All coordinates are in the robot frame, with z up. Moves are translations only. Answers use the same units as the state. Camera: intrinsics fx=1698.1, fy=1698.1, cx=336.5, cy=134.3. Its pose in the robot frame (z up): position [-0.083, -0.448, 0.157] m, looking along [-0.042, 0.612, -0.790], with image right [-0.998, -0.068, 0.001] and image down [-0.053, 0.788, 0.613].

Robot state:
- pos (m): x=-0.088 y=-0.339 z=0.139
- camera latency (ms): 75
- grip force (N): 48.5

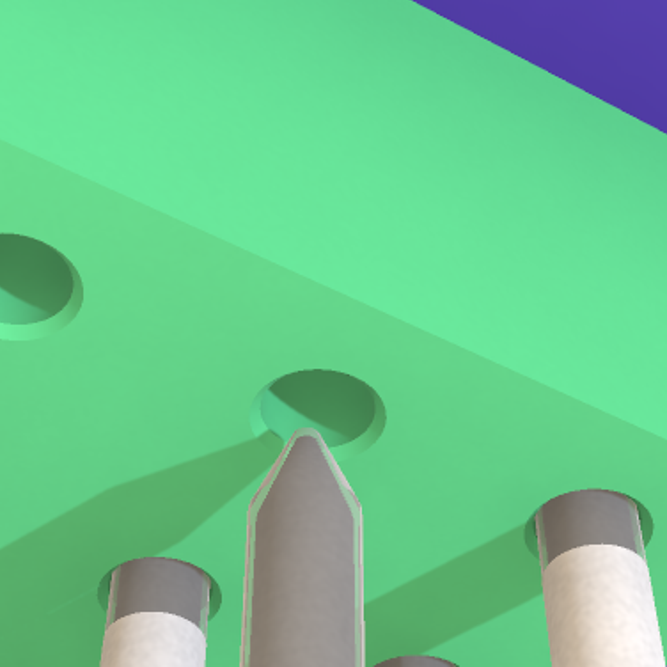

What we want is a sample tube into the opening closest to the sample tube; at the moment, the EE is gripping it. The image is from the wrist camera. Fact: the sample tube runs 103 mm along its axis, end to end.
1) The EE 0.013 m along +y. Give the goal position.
x=-0.088 y=-0.326 z=0.139
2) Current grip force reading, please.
48.5 N
